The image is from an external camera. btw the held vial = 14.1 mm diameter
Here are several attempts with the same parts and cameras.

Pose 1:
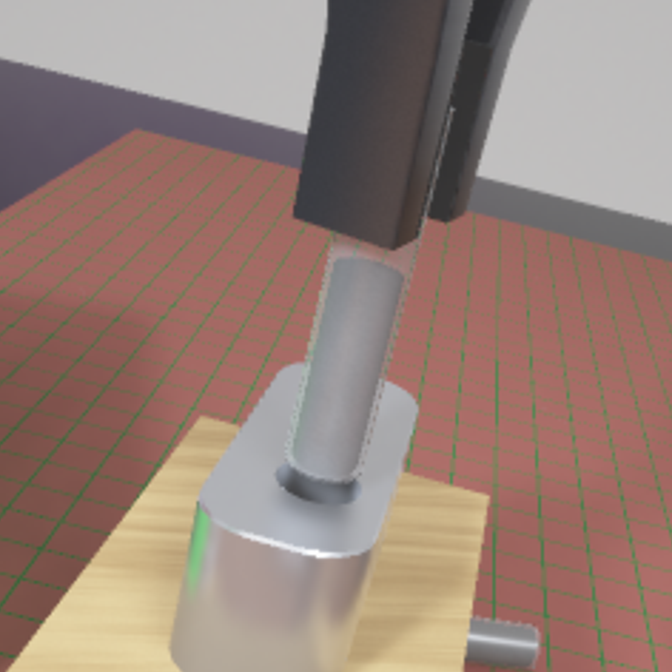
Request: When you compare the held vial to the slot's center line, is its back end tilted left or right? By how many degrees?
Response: 0 degrees
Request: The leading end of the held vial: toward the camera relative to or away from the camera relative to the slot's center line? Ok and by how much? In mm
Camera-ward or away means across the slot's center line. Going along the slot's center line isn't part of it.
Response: 0.0 mm
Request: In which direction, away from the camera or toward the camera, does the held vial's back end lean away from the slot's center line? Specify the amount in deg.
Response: 0 degrees
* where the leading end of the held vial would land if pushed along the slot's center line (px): [318, 482]

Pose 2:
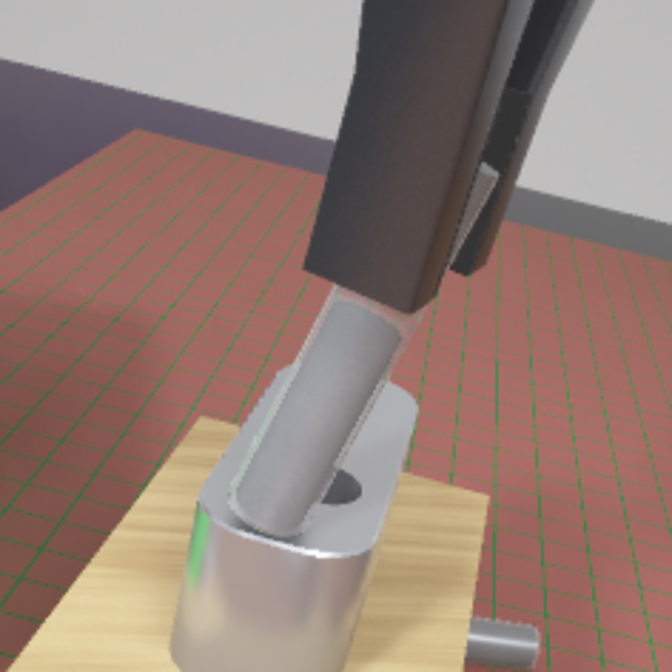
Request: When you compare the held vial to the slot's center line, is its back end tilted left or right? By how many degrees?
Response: right, 14 degrees
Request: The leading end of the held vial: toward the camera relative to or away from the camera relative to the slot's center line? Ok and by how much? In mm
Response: toward, 18.8 mm
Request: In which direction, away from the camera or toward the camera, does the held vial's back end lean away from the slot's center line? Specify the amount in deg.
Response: away, 3 degrees
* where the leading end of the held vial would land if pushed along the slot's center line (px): [262, 523]

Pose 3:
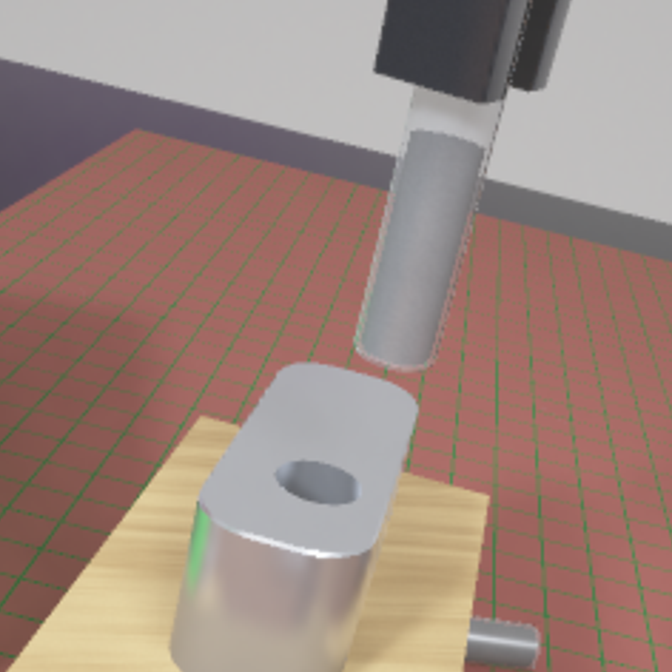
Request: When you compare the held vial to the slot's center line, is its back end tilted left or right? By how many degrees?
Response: 0 degrees
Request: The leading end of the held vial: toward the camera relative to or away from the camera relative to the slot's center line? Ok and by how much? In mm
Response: toward, 2.7 mm
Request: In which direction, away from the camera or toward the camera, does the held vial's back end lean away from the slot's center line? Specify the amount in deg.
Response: 0 degrees
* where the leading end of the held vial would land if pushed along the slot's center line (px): [357, 498]

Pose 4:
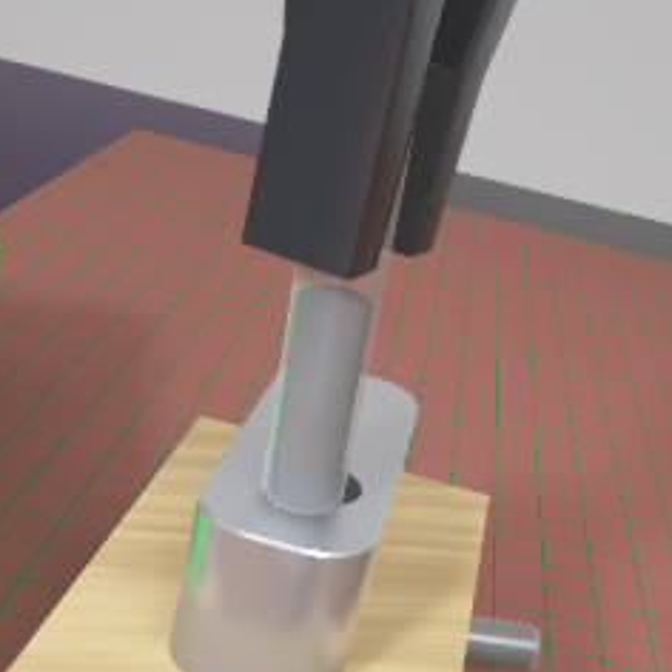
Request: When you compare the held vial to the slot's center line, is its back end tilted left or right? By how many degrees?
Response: left, 3 degrees
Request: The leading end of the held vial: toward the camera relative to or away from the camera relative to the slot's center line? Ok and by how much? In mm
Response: toward, 7.8 mm
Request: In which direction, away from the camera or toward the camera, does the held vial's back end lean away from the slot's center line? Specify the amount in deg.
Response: toward, 6 degrees
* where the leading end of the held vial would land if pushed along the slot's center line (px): [300, 498]

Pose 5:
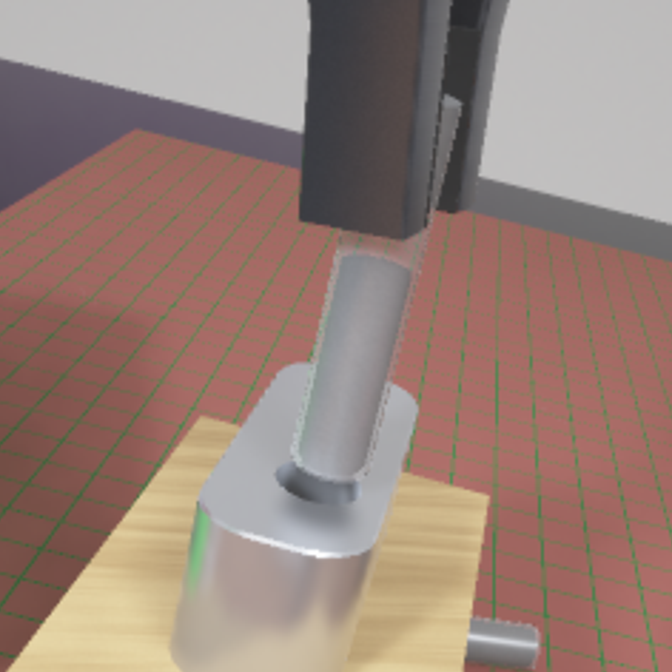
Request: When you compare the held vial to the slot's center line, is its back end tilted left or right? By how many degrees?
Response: 0 degrees
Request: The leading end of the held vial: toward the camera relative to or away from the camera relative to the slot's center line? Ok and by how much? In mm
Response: toward, 1.5 mm
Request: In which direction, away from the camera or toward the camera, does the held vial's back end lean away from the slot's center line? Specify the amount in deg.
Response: 0 degrees
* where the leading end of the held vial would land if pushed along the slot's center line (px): [324, 487]

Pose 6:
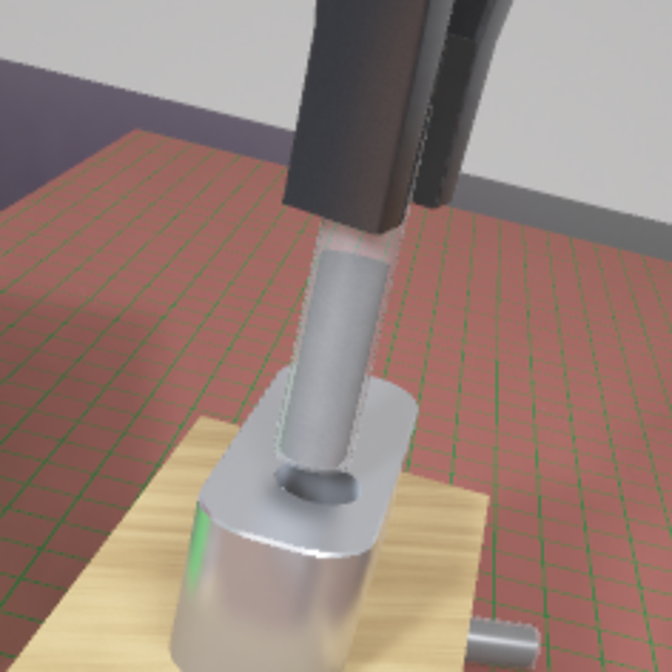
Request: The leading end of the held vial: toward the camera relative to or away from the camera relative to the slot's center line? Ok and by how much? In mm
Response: away, 0.8 mm
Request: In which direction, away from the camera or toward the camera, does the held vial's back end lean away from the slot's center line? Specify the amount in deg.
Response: away, 10 degrees
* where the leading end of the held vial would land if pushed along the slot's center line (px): [306, 477]
